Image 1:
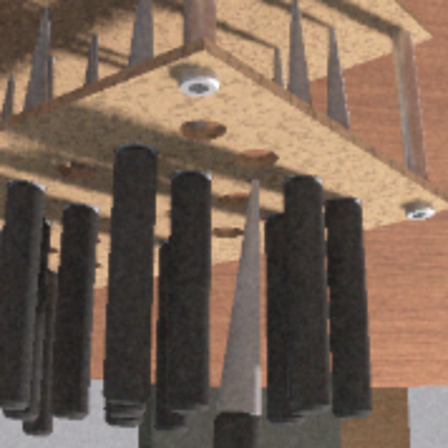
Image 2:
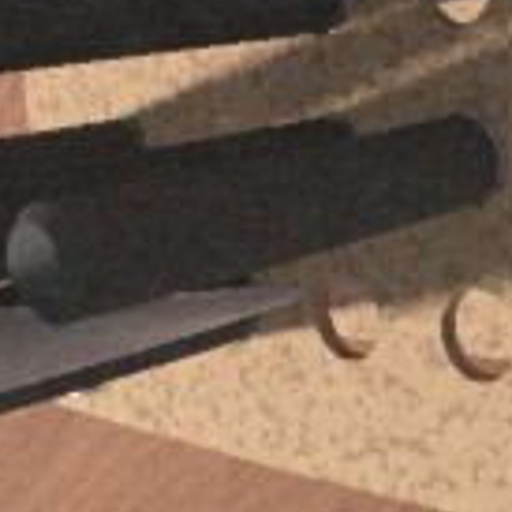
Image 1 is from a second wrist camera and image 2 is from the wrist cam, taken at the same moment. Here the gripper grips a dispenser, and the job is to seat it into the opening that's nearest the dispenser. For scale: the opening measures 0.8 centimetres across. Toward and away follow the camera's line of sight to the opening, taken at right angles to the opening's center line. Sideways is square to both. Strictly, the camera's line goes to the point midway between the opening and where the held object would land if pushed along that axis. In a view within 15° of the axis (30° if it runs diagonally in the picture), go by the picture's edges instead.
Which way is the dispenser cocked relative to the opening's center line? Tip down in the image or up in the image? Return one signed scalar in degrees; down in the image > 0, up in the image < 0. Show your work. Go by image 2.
Tip at (296, 291)
30 mm back along its center line: (29, 344)
If it were straight, that would be at (25, 371)
The difference has a component of 24.9 px up in the image
At about 12.95 px/mm, that's 24.9 / 12.95 = 1.9 mm
Its back end leans asin(1.9 / 30) = 4° that way, so its tip points down in the image
So: 4
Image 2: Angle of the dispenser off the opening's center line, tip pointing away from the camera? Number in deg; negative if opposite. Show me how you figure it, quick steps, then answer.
Tip at (296, 291)
30 mm back along its center line: (29, 344)
If it were straight, that would be at (25, 371)
The difference has a component of 10.6 px towards the camera
At about 6.88 px/mm, that's 10.6 / 6.88 = 1.5 mm
Its back end leans asin(1.5 / 30) = 3° that way, so its tip points away from the camera
So: 3
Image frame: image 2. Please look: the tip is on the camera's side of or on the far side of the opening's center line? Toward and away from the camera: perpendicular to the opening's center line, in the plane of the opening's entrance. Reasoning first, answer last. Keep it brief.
Image 2: tip at (296, 291), opening at (346, 319)
Image 1: tip at (255, 181), opening at (256, 158)
Let g be the gap along the axis, d the offset away from image 2's camera, and s the offset downward in image 2
s ≈ -3.8 mm
In image 2 it looks 3.5 mm out along the axis: 0.7 g + 0.72 d + 0.02 s = 3.5
In image 1 it looks -0.2 mm across the axis (right is positive): 0.82 d + 0.58 s = -0.2
Solving: g = 2.6 mm, d = 2.4 mm
So: Far side
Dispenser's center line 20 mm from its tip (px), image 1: (247, 290)
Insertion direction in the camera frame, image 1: [0.00, -0.86, 0.51]
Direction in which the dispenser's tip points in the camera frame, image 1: [0.08, -0.87, 0.49]
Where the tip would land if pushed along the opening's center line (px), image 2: (315, 285)
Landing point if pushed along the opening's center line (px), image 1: (255, 168)
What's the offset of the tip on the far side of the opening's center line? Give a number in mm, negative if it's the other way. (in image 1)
4.6
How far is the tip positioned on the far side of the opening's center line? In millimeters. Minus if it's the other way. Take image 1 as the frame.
4.6
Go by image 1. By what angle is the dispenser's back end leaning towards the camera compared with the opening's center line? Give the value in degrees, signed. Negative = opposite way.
-1
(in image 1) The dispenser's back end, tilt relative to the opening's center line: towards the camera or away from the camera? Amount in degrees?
1° away
